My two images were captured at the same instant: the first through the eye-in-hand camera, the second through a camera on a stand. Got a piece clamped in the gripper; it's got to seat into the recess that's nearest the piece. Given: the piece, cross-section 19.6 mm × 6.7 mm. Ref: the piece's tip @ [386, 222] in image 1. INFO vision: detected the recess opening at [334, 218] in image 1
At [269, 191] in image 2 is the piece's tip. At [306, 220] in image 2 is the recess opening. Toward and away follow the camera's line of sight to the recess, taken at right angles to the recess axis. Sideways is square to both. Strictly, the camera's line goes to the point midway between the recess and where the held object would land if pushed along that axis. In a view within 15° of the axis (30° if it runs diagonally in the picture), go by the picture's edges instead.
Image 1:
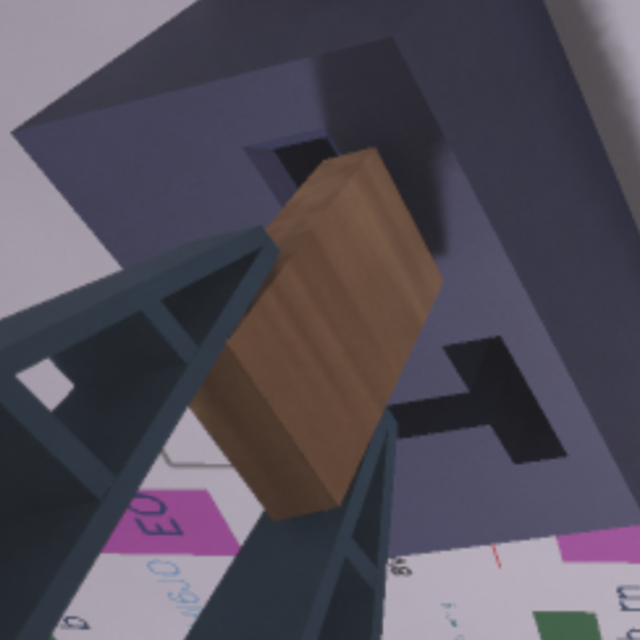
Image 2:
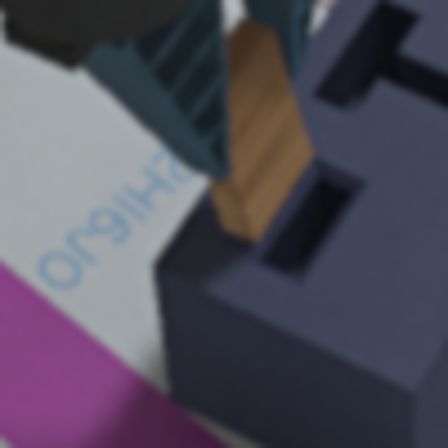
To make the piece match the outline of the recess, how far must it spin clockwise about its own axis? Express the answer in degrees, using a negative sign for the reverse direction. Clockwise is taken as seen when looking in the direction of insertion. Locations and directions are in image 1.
-0.4
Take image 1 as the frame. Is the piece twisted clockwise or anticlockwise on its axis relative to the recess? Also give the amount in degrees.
Clockwise, 0.4°
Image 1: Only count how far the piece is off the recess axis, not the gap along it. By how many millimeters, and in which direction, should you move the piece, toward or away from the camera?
6 mm away from the camera
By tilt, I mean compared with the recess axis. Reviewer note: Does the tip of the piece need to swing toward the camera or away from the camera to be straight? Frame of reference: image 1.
The tip needs to swing 7.8° toward the camera.
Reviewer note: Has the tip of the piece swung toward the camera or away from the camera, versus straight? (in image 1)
The tip has swung 7.8° away from the camera.
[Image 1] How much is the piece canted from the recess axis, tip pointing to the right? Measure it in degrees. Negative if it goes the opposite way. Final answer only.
-0.3
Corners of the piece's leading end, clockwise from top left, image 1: [323, 160], [375, 146], [444, 280], [396, 292]
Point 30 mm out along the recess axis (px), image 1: [213, 384]
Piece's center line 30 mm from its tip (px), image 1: [292, 372]
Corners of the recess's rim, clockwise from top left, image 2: [317, 168], [354, 186], [296, 273], [258, 255]
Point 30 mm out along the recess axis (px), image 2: [299, 124]
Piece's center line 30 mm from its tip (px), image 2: [237, 97]
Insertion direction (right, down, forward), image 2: [0.02, 0.64, 0.77]
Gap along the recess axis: 3 mm
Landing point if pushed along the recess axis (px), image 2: [269, 199]
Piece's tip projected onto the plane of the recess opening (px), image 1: [393, 211]
